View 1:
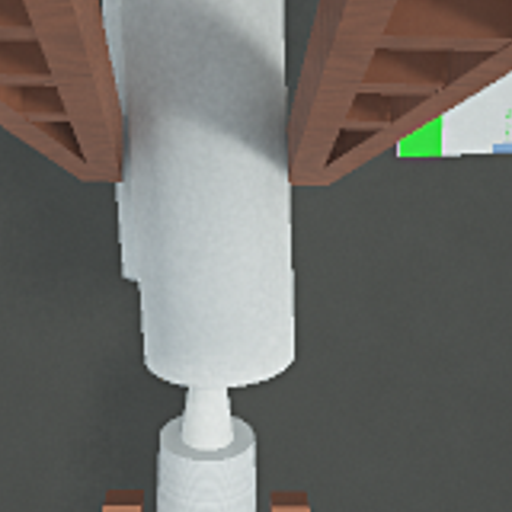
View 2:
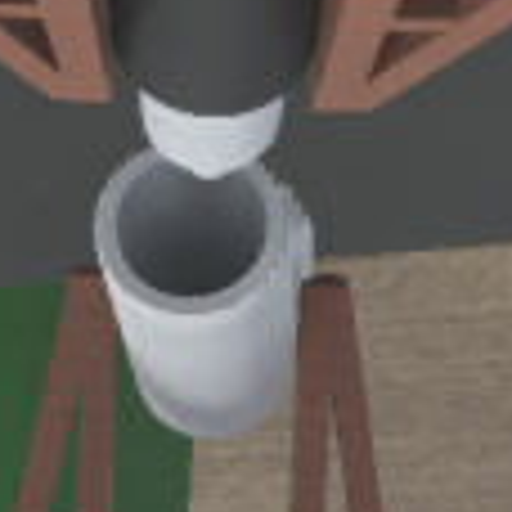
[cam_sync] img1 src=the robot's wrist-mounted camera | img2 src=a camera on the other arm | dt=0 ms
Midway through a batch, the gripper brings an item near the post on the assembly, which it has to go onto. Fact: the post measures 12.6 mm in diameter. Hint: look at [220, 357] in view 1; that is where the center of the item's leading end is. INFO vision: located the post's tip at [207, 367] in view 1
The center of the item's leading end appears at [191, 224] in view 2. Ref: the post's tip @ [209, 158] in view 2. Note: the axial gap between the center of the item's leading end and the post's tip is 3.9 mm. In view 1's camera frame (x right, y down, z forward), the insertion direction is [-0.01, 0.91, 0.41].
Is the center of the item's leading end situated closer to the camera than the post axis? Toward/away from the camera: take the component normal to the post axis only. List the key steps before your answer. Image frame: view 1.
View 1: leading end at [220, 357], post at [207, 367]
View 2: leading end at [191, 224], post at [209, 158]
Let g be the gap along the axis, d the offset away from view 1's camera, and s the offset to the right in view 1
s ≈ 1.4 mm
In view 1 it looks 1.2 mm out along the axis: 0.88 g + 0.48 d = 1.2
In view 2 it looks 5.8 mm out along the axis: 0.43 g - 0.9 d = 5.8
Solving: g = 3.9 mm, d = -4.6 mm
Answer: yes
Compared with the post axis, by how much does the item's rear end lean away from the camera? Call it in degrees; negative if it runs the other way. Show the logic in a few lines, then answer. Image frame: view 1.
Leading end at [220, 357]
30 mm back along its center line: [206, 98]
If it were straight, that would be at [223, 103]
The difference has a component of 5.9 px farther from the camera
At about 2.95 px/mm, that's 5.9 / 2.95 = 2.0 mm
Its rear end leans asin(2.0 / 30) = 4° that way, so its leading end points closer to the camera
Answer: 4
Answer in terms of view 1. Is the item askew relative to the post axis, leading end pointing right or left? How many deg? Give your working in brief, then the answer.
Leading end at [220, 357]
30 mm back along its center line: [206, 98]
If it were straight, that would be at [223, 103]
The difference has a component of 17.2 px left
At about 9.48 px/mm, that's 17.2 / 9.48 = 1.8 mm
Its rear end leans asin(1.8 / 30) = 3° that way, so its leading end points right
Answer: right, 3°
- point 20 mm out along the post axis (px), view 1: [209, 209]
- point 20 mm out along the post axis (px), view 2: [206, 248]
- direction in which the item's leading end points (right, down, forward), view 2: [-0.04, -0.36, -0.93]
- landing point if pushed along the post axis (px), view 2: [191, 206]
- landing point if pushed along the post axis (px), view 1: [219, 387]
